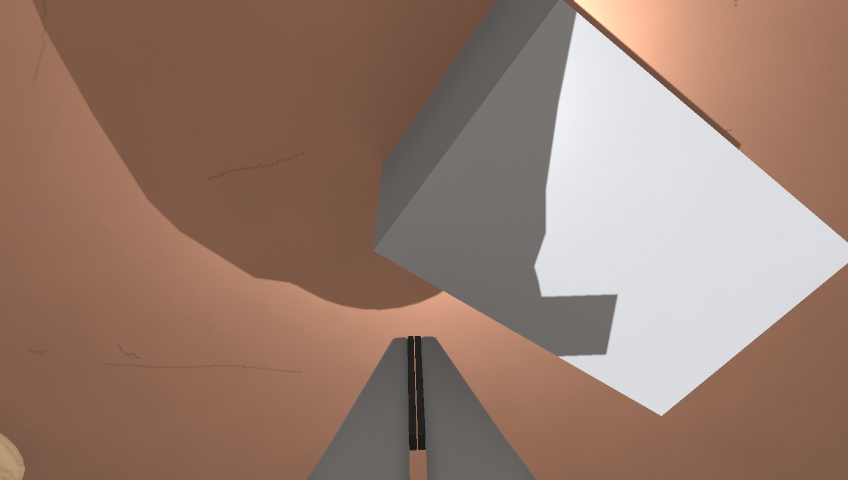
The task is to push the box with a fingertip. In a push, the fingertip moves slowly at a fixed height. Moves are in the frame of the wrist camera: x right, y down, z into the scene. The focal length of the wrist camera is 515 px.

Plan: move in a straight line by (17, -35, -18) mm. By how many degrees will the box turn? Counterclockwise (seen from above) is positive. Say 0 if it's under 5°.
-28
